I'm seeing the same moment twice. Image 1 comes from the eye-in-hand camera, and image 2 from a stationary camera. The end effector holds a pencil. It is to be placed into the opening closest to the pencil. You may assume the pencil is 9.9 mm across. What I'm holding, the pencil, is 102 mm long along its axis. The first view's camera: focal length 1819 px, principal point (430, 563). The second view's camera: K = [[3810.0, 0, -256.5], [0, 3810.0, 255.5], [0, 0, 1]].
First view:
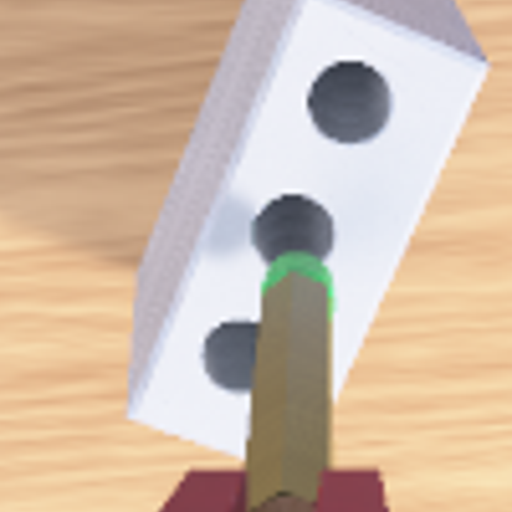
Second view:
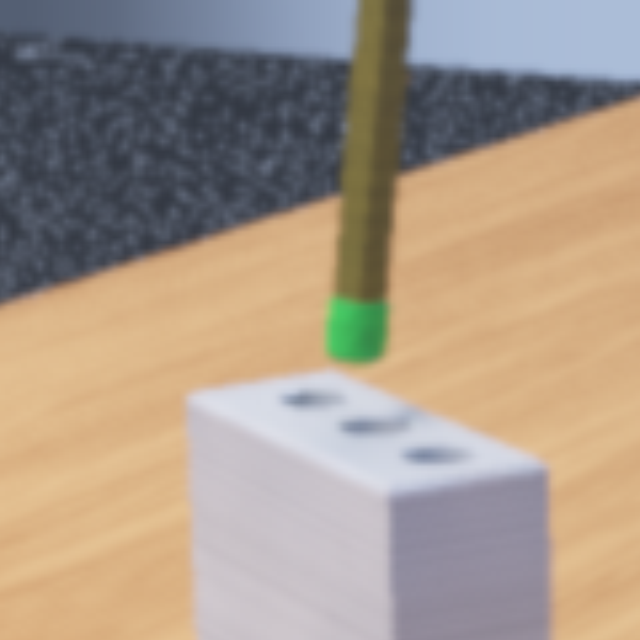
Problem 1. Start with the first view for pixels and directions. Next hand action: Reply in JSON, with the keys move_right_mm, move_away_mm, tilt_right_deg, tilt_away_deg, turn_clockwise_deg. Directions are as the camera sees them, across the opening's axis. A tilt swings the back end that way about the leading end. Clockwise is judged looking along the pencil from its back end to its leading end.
{"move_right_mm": 0.3, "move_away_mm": -3.7, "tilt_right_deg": 3, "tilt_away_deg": 6, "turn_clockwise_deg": 0}
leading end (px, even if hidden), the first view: (298, 286)
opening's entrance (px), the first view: (293, 234)
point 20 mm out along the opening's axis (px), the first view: (300, 285)
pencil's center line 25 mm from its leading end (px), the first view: (295, 340)
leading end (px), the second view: (354, 358)
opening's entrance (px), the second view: (375, 425)
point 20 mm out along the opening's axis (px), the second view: (372, 302)
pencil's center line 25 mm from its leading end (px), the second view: (368, 204)
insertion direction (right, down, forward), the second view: [0.06, 0.98, 0.21]
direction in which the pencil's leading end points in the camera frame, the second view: [-0.04, 0.97, 0.24]
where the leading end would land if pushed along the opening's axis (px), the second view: (356, 422)
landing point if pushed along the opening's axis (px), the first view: (294, 259)
